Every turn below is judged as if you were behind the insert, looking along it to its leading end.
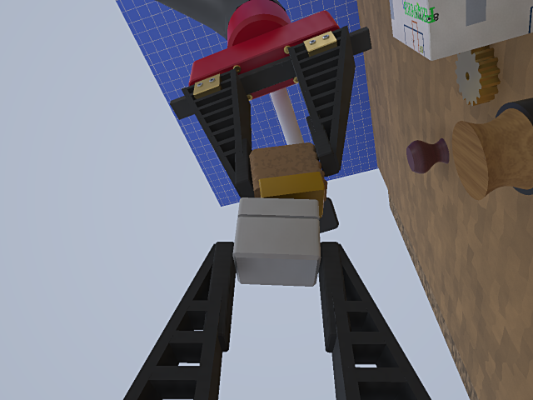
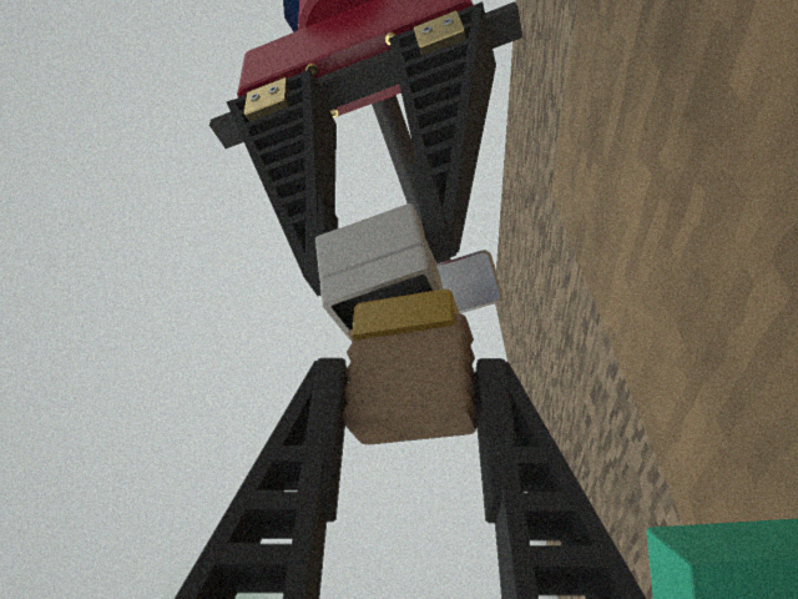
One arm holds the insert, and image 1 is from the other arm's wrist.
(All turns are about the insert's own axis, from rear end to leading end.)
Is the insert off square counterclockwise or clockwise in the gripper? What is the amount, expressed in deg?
counterclockwise, 16 deg
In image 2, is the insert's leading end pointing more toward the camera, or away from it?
away
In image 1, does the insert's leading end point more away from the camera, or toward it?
toward
